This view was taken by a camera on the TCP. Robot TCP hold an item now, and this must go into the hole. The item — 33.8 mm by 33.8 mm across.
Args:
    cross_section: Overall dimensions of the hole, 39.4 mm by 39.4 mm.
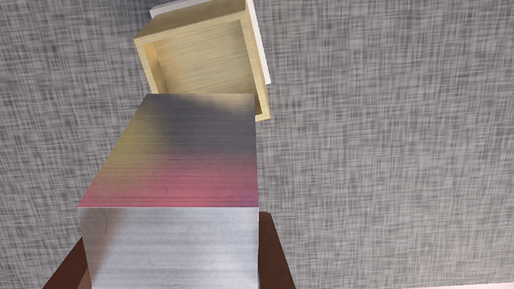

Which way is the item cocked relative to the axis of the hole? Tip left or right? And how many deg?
right, 1°
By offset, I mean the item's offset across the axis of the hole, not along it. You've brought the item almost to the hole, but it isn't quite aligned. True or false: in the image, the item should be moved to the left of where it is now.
True
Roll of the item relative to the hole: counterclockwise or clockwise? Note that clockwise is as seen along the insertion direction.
clockwise
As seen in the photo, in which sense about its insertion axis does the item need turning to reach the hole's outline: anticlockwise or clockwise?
anticlockwise
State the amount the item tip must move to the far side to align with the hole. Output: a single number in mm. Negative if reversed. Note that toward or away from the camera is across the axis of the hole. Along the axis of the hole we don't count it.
-7.6
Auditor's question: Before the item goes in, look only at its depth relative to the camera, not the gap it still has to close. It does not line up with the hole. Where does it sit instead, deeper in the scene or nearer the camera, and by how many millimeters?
Deeper in the scene, 7.6 mm
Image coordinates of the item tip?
[202, 142]
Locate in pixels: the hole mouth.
[204, 80]
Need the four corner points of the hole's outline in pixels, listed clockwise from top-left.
[142, 44], [239, 19], [262, 113], [172, 134]
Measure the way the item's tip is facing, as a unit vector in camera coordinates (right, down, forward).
[0.02, -0.44, 0.90]
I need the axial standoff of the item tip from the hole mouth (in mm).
43.4 mm
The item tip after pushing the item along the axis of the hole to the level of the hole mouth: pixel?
[210, 99]
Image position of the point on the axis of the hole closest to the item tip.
[194, 119]
